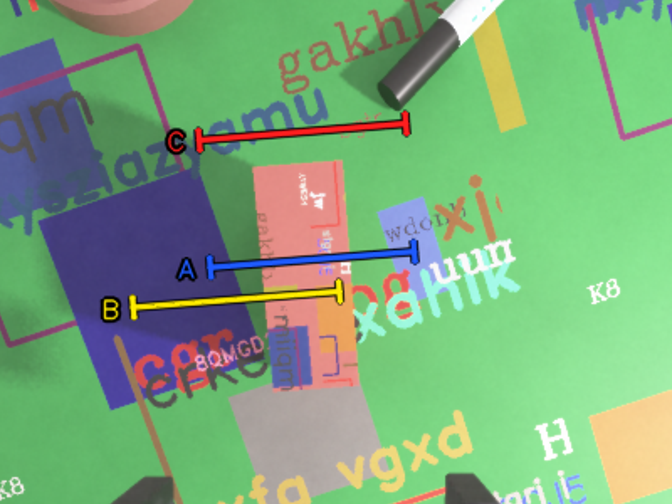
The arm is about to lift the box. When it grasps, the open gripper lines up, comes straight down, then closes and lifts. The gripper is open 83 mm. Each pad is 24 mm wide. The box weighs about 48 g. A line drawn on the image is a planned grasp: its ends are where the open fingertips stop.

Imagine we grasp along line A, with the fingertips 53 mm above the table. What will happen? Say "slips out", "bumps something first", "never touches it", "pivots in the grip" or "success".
success
